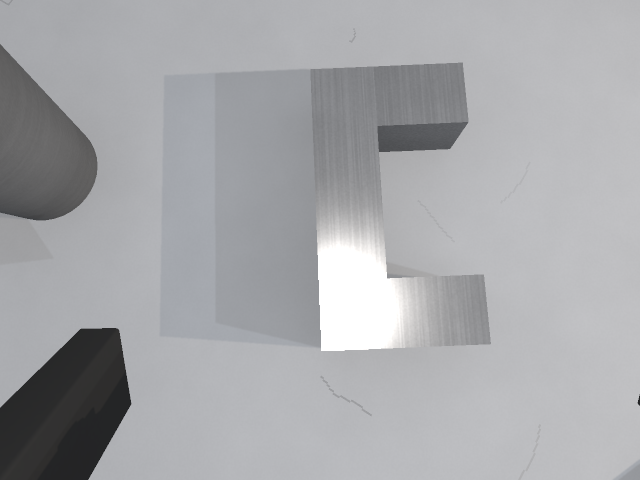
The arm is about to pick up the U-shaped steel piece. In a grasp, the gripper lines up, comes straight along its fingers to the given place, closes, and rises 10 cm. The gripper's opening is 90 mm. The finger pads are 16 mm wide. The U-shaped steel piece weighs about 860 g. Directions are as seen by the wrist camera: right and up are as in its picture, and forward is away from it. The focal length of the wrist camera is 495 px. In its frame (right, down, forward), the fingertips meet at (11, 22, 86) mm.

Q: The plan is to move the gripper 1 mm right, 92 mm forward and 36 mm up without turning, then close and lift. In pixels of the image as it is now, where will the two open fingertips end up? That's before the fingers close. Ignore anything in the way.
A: (229, 201) and (480, 199)

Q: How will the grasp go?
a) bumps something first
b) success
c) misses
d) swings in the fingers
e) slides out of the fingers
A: b

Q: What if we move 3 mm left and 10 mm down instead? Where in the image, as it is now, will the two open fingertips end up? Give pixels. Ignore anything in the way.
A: (109, 424) and (630, 423)

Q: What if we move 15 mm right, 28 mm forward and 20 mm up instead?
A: (240, 248) and (632, 246)

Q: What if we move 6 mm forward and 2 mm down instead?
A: (136, 372) and (622, 371)
